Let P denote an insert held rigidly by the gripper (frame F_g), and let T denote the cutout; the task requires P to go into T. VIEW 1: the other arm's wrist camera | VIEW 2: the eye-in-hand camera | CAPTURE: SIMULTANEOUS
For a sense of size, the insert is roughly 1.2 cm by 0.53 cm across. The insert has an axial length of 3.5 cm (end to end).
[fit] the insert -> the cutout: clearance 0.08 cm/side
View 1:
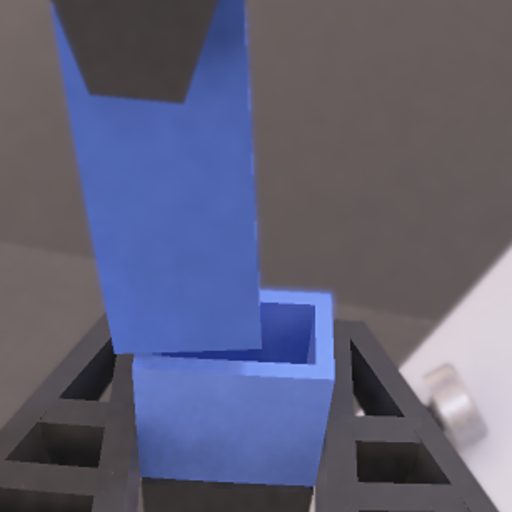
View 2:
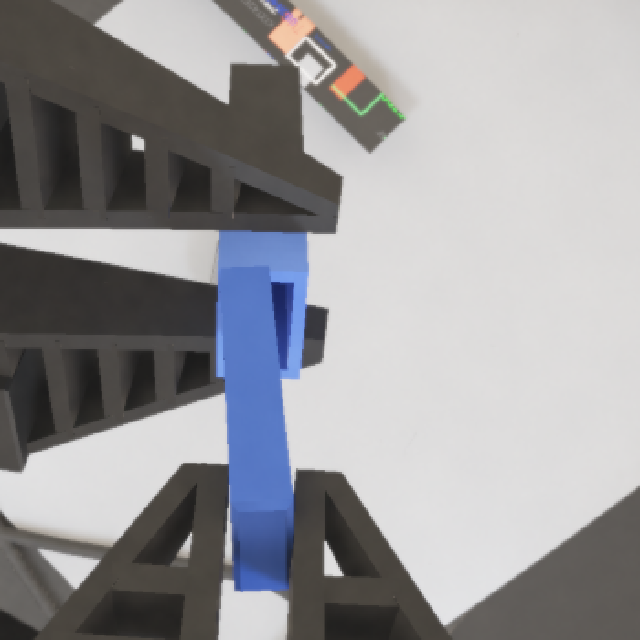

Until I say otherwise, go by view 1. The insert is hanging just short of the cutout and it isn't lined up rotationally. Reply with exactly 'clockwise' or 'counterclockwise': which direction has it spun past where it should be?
counterclockwise
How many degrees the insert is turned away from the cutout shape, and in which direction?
2° counterclockwise
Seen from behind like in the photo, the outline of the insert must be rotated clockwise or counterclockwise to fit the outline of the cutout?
clockwise
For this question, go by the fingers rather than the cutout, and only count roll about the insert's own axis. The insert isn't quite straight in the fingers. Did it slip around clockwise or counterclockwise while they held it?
It slipped around counterclockwise, 3 degrees.
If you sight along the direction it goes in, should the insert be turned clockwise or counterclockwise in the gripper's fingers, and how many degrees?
Clockwise, 3 degrees
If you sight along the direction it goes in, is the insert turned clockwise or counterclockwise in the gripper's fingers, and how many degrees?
Counterclockwise, 3 degrees
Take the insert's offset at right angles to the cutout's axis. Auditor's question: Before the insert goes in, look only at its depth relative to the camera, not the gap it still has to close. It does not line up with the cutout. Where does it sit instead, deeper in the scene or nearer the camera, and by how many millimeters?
Nearer the camera, 2 mm
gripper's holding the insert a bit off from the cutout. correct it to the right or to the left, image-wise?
to the right
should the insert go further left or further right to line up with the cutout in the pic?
further right
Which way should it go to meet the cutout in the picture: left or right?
Right
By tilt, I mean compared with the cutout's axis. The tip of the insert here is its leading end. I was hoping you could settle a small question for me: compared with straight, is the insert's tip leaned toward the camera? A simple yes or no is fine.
Yes
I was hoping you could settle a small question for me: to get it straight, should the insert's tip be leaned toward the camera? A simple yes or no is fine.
No
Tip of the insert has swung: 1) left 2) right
2
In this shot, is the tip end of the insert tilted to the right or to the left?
It's tilted to the right.
